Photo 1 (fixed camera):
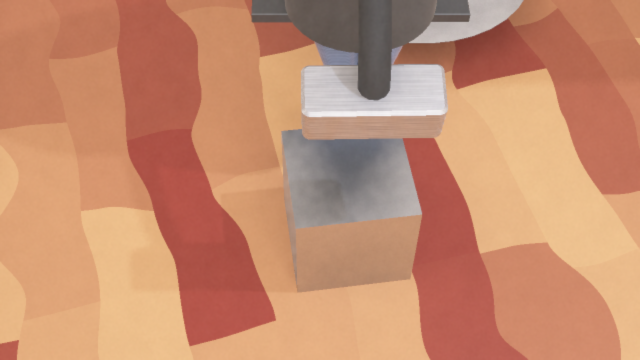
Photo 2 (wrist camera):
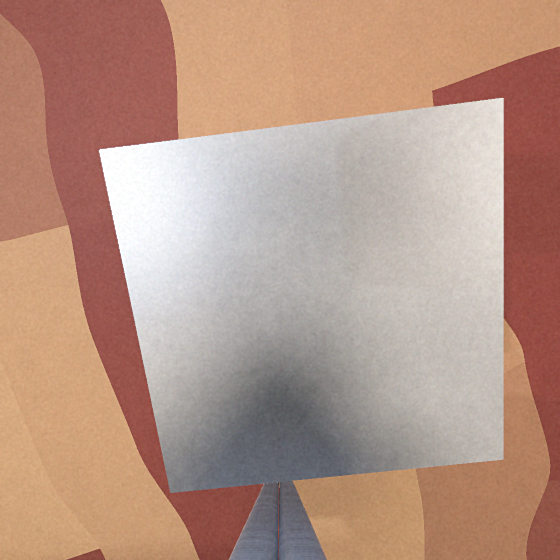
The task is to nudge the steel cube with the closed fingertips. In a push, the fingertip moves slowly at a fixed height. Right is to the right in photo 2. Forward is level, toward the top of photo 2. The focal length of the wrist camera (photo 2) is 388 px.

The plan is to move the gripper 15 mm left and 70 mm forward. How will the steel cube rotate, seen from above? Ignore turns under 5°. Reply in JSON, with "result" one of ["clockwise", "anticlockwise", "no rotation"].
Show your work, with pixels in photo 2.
The push goes from [279, 485] to [229, 285].
In photo 2, it goes mostly up.
The center of mass is at [306, 279]. Projected to the push's height, it's at [303, 266].
The push's line passes left of the center of mass.
Pushing up, left of the center of mass, turns it clockwise.
Answer: {"result": "clockwise"}

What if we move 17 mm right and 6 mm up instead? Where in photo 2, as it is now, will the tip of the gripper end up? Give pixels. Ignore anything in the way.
[331, 498]
